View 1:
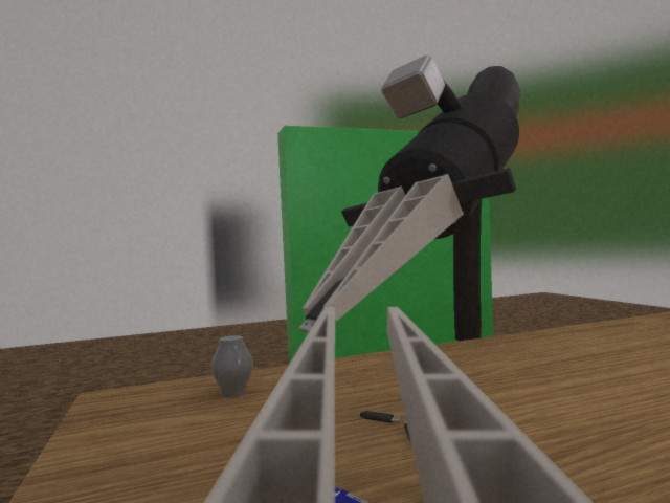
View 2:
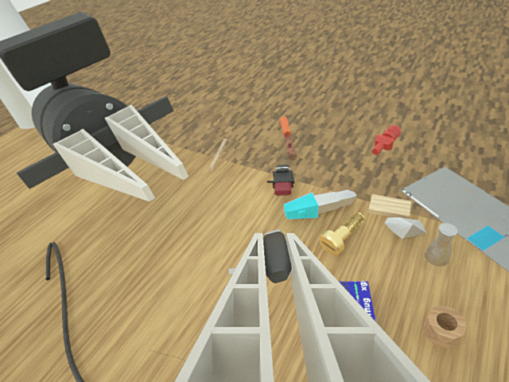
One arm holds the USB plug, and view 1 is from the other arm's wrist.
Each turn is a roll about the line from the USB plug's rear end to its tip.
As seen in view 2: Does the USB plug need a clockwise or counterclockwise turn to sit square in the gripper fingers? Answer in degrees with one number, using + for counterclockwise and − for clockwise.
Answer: -17

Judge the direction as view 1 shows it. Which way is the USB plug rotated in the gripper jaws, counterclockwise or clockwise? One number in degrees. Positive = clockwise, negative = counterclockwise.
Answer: 17

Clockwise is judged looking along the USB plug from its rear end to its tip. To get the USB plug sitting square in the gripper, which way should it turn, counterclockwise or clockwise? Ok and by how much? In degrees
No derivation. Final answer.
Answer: clockwise, 17 degrees

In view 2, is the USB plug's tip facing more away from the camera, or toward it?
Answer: away
